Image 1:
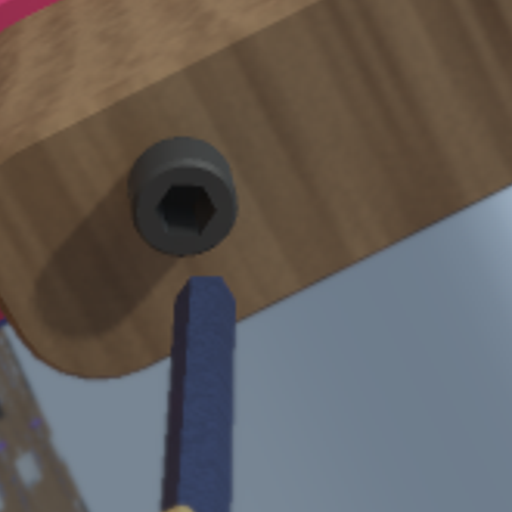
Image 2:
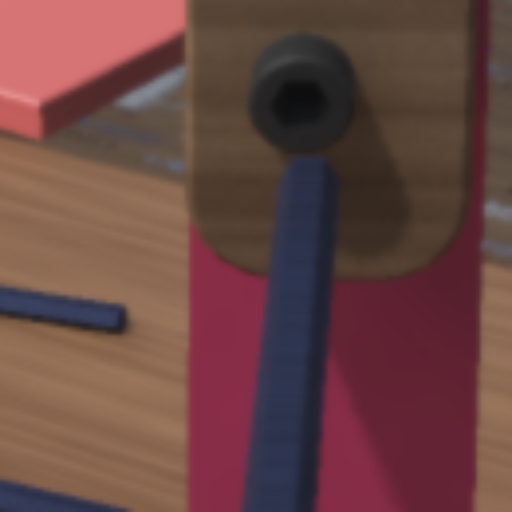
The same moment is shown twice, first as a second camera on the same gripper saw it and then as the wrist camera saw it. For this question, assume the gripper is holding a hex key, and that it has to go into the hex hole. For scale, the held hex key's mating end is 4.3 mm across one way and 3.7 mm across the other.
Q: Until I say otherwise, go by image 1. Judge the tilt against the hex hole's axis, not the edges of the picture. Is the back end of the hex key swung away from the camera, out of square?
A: Yes
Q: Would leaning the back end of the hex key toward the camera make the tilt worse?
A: No
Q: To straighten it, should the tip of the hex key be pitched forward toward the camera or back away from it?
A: The tip should be pitched back away from the camera.
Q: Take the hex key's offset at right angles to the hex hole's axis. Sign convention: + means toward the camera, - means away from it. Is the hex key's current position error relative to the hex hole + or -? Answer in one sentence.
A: The error is -.
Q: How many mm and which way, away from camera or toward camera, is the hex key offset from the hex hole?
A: 1 mm away from the camera.
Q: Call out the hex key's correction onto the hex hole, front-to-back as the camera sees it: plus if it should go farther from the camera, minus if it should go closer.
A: -1 mm
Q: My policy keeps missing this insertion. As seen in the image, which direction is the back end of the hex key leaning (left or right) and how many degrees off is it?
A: Left, 8 degrees
